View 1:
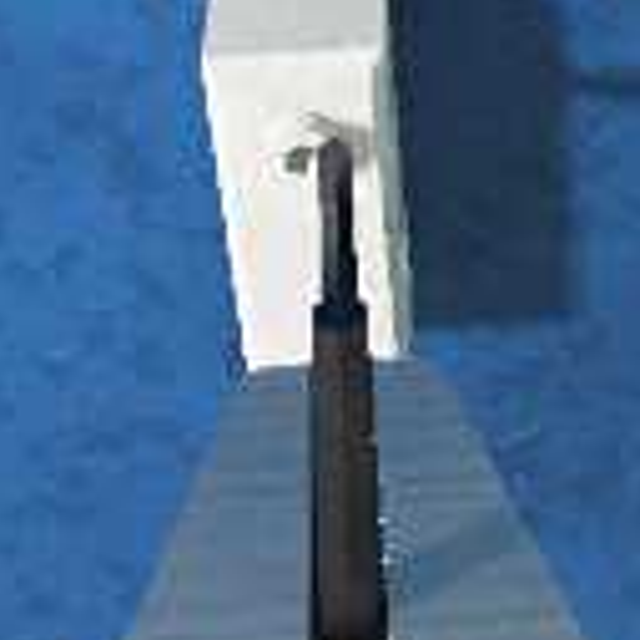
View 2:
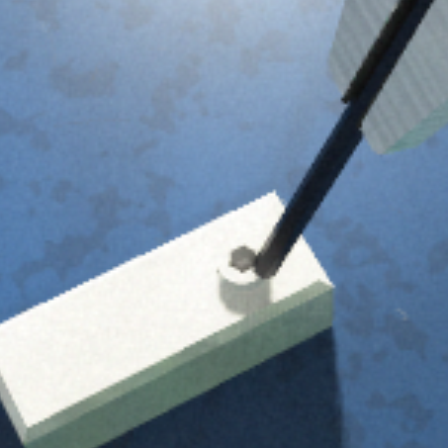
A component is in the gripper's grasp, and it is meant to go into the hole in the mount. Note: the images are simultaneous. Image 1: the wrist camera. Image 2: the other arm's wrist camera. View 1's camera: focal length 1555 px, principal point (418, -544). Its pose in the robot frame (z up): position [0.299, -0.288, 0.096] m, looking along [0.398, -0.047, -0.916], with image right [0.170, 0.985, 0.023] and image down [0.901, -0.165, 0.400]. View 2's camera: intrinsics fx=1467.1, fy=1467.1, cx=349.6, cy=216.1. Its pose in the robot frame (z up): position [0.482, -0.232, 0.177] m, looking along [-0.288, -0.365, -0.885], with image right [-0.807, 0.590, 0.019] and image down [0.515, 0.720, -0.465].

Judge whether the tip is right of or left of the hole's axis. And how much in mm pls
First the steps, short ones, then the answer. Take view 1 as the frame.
Tip at (334, 153), hole at (303, 161)
Gap along the axis ≈ 0.8 mm
Pushed straight in, it lands at (335, 147)
Its miss has a component of 30.8 px right
Scale that way ≈ 9.19 px/mm
Offset = 30.8 / 9.19 = 3.4 mm
So: 3.4 mm right

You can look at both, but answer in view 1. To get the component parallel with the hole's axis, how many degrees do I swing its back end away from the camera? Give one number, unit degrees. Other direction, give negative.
21

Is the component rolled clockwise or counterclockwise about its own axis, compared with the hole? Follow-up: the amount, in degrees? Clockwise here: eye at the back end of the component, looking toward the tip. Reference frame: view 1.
Can't tell exactly from this view: somewhere between 17° clockwise and 13° counterclockwise. I'd look again from closer, or from another side.

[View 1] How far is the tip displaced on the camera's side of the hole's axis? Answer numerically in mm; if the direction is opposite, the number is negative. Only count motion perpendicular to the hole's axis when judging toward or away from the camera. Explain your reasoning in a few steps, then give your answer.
View 1: tip at (334, 153), hole at (303, 161)
View 2: tip at (263, 269), hole at (243, 258)
Let g be the gap along the axis, d the offset away from view 1's camera, and s the offset to the right in view 1
s ≈ 3.4 mm
In view 1 it looks -0.9 mm out along the axis: 0.74 g + 0.67 d - 0.01 s = -0.9
In view 2 it looks 3.0 mm across the axis (right is positive): -0.96 d + 0.27 s = 3.0
Solving: g = 0.8 mm, d = -2.2 mm
So: 2.2
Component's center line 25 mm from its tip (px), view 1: (338, 286)
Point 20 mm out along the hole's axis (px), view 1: (294, 329)
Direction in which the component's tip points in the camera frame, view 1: [-0.07, -0.04, 1.00]
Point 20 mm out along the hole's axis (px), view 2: (236, 197)
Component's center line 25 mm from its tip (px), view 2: (318, 180)
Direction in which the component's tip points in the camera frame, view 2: [-0.36, 0.54, 0.76]
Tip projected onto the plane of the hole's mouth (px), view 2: (263, 271)
